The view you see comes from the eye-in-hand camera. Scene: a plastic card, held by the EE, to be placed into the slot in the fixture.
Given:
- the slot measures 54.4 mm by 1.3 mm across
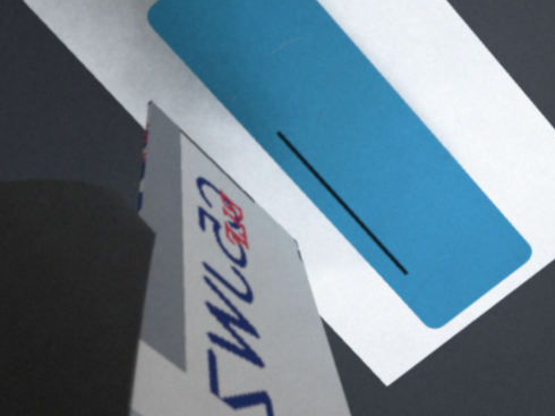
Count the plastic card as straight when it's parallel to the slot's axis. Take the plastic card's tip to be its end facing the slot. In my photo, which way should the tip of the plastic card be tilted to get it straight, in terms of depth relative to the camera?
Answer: Away from the camera

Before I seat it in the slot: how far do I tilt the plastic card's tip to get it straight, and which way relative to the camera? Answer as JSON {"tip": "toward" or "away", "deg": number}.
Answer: {"tip": "away", "deg": 14}

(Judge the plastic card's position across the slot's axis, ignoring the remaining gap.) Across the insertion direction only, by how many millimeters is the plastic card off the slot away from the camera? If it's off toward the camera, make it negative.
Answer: -18 mm

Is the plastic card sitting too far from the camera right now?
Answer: No
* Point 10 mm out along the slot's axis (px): (349, 219)
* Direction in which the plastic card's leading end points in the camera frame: [-0.12, -0.37, 0.92]
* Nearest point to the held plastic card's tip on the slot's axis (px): (353, 231)
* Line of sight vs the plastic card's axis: 32 degrees
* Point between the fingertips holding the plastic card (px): (275, 381)
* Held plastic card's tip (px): (227, 176)
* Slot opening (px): (343, 204)

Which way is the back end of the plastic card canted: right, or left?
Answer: It's canted right.

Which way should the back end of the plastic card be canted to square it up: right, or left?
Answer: It should be canted left.

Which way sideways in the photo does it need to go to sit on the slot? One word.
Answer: right

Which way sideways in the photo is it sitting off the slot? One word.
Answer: left

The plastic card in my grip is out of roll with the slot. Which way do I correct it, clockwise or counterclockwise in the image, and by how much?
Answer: Counterclockwise, by 2°.

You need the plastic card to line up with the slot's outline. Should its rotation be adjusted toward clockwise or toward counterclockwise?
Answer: It should be adjusted toward counterclockwise.
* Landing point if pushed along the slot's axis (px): (230, 154)
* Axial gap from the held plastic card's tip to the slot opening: 17 mm
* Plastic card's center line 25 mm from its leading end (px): (238, 242)
